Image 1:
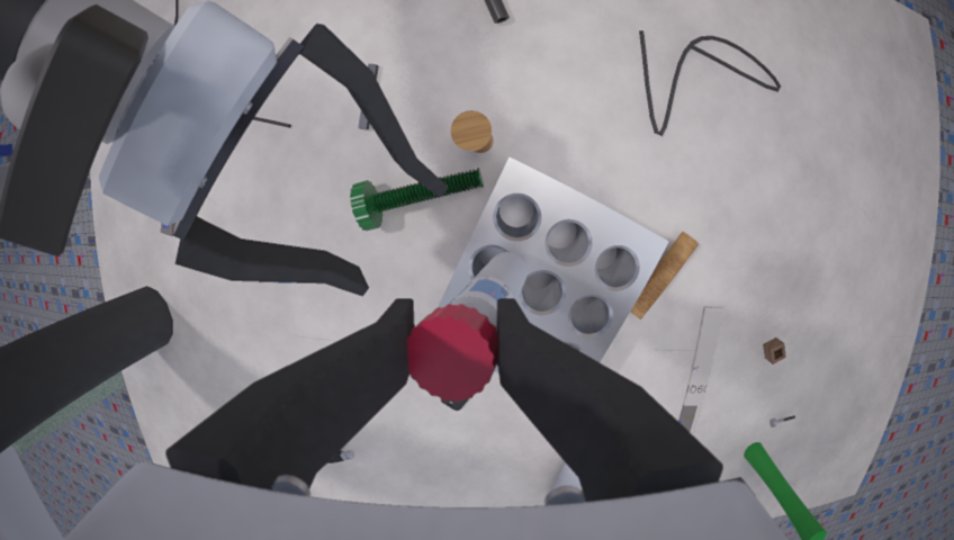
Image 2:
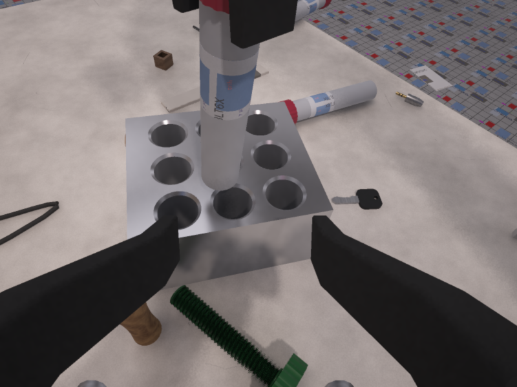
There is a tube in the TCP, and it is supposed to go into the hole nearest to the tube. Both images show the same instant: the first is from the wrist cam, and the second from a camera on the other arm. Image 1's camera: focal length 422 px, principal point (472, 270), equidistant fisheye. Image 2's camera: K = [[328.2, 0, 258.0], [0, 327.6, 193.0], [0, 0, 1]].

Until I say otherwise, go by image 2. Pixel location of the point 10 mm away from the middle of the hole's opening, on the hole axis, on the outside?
(232, 191)
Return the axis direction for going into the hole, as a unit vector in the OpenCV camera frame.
[-0.06, 0.60, 0.80]
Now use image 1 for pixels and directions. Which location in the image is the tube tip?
(507, 271)
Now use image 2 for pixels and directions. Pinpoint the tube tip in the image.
(219, 175)
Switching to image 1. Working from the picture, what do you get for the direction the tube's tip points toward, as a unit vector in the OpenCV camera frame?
[0.22, -0.21, 0.95]
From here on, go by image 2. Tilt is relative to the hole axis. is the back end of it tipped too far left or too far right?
right
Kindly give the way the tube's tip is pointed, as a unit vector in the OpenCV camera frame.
[-0.14, 0.51, 0.85]
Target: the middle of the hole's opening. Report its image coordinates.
(232, 200)
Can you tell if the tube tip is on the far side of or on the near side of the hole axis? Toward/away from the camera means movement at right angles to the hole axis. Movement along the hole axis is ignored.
Far side
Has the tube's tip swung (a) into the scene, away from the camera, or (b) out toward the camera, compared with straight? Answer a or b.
a
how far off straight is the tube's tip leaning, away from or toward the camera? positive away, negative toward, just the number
+6°
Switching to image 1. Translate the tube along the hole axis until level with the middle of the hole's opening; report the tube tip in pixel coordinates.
(508, 264)
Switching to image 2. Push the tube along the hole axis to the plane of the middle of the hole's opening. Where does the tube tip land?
(220, 192)
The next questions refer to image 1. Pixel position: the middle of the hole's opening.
(491, 268)
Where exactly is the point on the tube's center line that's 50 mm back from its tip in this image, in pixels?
(492, 294)
